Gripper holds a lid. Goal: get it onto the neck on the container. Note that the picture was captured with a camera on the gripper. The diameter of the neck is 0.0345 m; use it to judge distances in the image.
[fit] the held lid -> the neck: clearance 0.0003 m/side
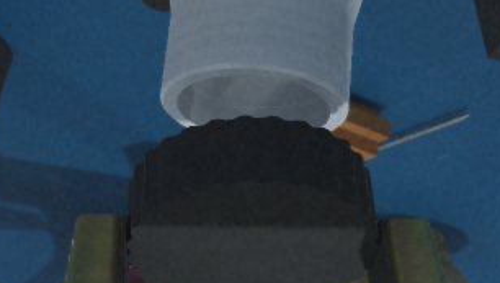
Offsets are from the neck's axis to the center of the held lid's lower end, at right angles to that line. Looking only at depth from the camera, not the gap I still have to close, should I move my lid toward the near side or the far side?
Toward the far side.
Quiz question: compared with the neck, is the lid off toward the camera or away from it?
Toward it
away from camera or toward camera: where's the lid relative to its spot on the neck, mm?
toward camera, 6.2 mm
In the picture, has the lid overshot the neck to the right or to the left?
It has overshot to the right.
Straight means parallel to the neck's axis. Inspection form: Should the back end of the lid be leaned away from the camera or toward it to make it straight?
The back end should be leaned 16.5° away from the camera.
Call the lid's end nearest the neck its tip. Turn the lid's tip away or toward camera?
toward
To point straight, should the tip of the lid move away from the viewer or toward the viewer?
toward
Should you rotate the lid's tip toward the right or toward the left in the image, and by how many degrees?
Toward the right, 6.6°
